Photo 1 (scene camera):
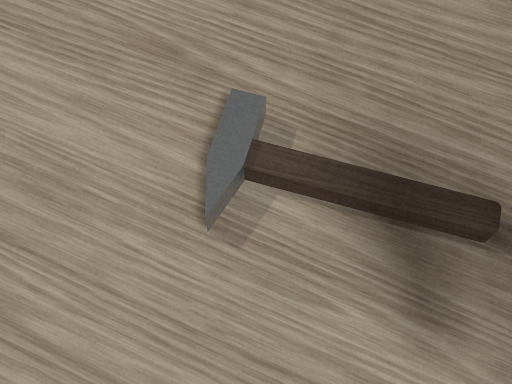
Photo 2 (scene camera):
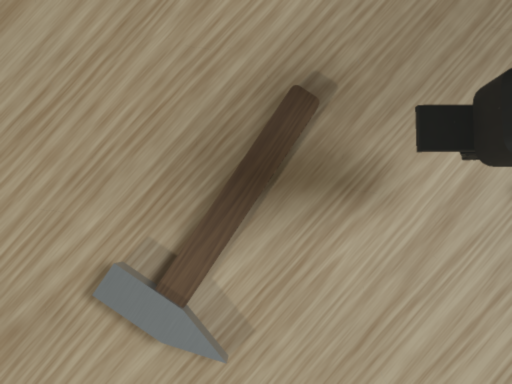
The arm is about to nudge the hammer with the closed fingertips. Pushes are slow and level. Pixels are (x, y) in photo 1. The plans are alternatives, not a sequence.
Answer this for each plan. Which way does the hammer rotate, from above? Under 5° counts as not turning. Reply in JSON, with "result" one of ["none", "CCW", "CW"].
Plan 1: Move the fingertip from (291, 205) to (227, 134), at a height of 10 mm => {"result": "CCW"}
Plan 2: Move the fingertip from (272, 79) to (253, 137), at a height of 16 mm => {"result": "none"}
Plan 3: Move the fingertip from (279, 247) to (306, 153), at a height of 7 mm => {"result": "CCW"}
